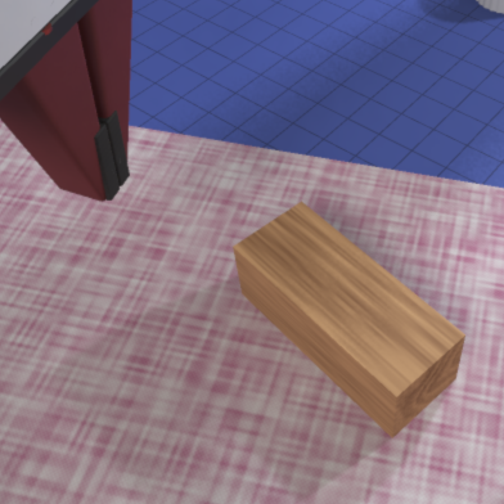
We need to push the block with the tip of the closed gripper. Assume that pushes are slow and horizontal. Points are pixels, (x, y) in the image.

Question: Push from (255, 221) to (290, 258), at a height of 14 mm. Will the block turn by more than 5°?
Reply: No
